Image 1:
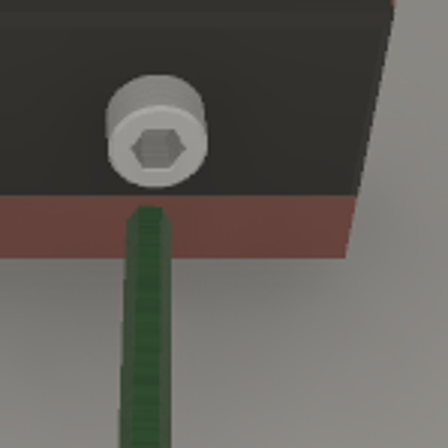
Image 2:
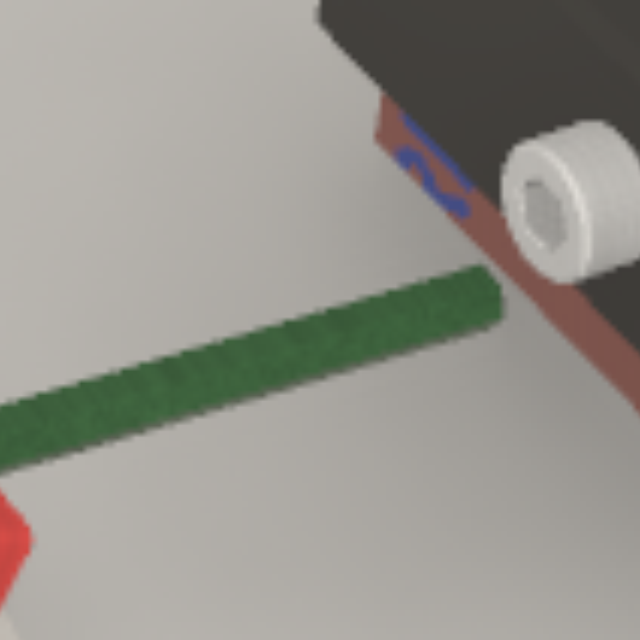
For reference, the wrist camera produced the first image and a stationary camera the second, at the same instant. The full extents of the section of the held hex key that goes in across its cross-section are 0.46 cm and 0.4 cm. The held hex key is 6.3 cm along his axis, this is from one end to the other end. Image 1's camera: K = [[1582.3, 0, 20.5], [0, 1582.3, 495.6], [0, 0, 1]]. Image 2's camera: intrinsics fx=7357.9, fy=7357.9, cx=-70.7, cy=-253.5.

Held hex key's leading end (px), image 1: (148, 220)
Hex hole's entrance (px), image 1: (158, 150)
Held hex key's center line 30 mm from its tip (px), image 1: (144, 434)
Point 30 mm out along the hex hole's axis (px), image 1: (178, 360)
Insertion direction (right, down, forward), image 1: [0.00, -0.75, 0.66]
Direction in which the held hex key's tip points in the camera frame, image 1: [0.07, -0.75, 0.66]
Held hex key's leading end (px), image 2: (489, 295)
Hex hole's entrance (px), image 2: (542, 214)
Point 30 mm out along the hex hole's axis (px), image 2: (169, 348)
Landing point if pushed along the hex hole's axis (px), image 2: (522, 283)
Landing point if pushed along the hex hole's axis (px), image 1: (147, 203)

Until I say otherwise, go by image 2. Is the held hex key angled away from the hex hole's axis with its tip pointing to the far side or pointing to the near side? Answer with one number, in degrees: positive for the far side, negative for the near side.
-2.3

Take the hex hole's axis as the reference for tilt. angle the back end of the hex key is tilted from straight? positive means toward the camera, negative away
-2.3°

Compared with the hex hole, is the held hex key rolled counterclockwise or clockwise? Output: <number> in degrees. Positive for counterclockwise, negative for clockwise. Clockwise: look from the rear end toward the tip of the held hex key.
0.0

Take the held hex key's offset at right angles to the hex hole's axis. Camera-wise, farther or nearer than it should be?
Farther

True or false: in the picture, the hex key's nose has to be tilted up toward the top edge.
True

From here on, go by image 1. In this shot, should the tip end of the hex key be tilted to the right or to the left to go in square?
It should be tilted to the left.

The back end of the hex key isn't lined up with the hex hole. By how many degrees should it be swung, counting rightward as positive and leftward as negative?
+3.7°

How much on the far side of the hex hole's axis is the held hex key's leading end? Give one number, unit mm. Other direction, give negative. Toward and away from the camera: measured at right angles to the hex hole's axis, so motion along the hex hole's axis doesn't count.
6.5

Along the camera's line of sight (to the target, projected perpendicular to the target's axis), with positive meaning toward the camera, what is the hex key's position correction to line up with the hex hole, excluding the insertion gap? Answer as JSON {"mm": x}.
{"mm": 6.5}
